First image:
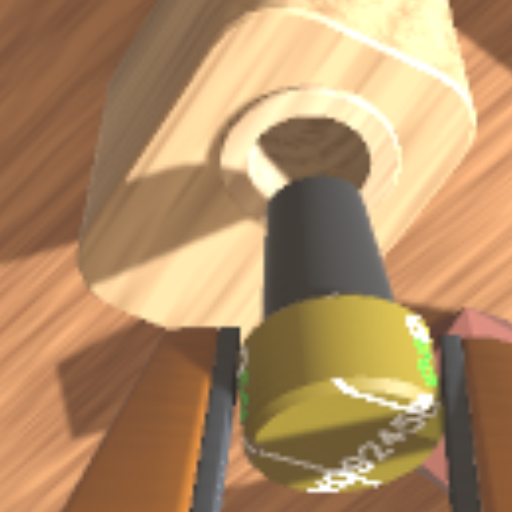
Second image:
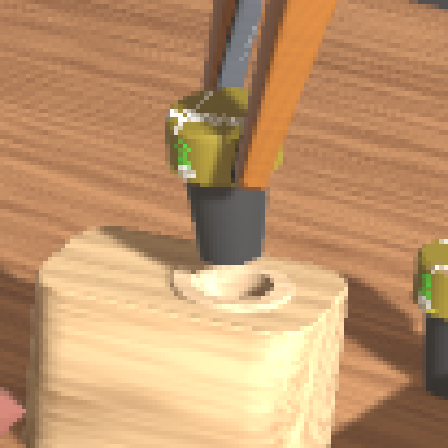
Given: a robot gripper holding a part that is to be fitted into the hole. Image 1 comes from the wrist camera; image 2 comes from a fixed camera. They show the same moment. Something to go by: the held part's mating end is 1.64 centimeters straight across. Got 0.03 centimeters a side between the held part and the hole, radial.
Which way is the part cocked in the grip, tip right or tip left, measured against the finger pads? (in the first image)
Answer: Left
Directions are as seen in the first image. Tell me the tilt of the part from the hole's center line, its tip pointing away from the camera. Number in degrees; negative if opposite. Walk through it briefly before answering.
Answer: If it were straight, the part would be seen about 43° from end-on
It's seen about 53° from end-on
Its tail end leans 53 - 43 = 10° away from the camera, so its tip points toward the camera
=> -10
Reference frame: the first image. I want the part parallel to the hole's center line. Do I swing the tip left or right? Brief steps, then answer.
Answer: Tip at [315, 208]
30 mm back along its center line: [344, 431]
If it were straight, that would be at [324, 405]
The difference has a component of 18.6 px right
At about 9.06 px/mm, that's 18.6 / 9.06 = 2.1 mm
Its tail end leans asin(2.1 / 30) = 4° that way, so its tip points left
=> Right
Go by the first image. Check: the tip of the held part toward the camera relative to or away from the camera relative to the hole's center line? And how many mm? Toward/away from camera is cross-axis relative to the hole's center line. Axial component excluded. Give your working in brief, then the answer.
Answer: The first image: tip at [315, 208], hole at [309, 164]
The second image: tip at [231, 250], hole at [232, 282]
Let g be the gap along the axis, d the offset away from the first image's camera, and s the offset to the right in the first image
s ≈ 0.5 mm
In the first image it looks 5.6 mm out along the axis: 0.66 g + 0.75 d = 5.6
In the second image it looks 6.4 mm out along the axis: 0.92 g - 0.11 d - 0.37 s = 6.4
Solving: g = 7.3 mm, d = 1.1 mm
=> Away, 1.1 mm
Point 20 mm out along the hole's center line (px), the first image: [314, 277]
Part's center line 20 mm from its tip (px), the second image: [225, 162]
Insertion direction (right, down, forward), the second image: [-0.02, 0.90, 0.44]
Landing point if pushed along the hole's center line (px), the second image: [227, 283]
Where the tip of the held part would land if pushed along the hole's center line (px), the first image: [313, 170]
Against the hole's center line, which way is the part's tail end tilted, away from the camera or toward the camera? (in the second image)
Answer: Toward
